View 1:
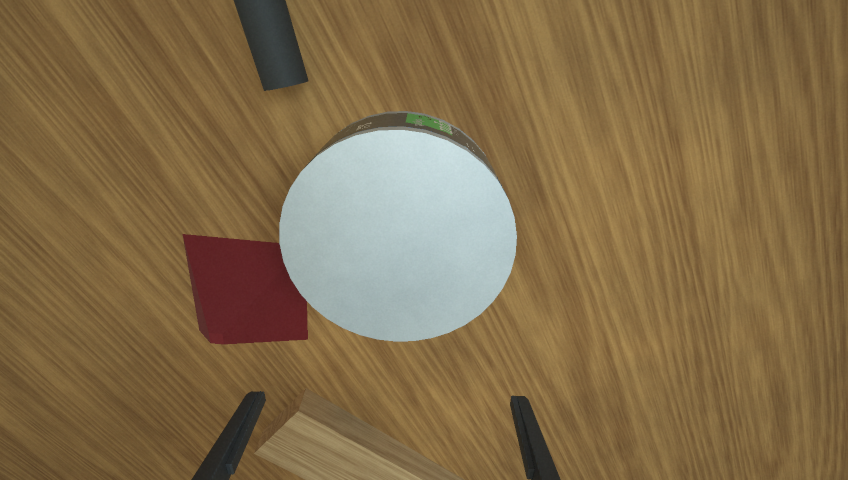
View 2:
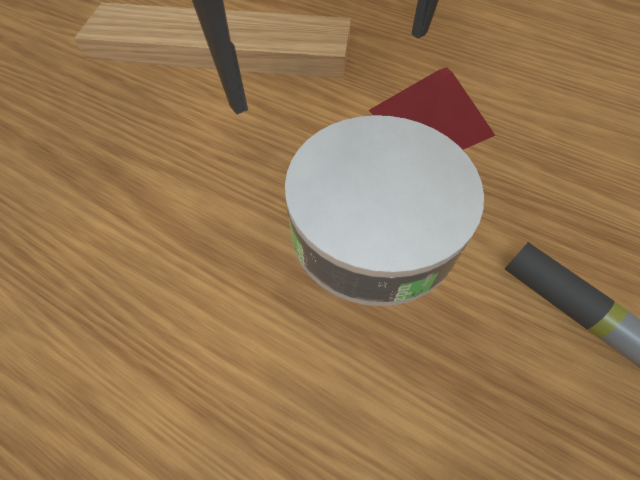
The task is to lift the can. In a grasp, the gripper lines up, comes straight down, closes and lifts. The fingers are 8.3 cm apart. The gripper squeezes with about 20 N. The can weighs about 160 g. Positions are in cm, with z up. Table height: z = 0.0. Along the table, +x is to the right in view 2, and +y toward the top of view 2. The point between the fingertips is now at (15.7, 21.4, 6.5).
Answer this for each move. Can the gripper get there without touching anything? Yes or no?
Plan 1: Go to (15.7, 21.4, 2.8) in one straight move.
Yes
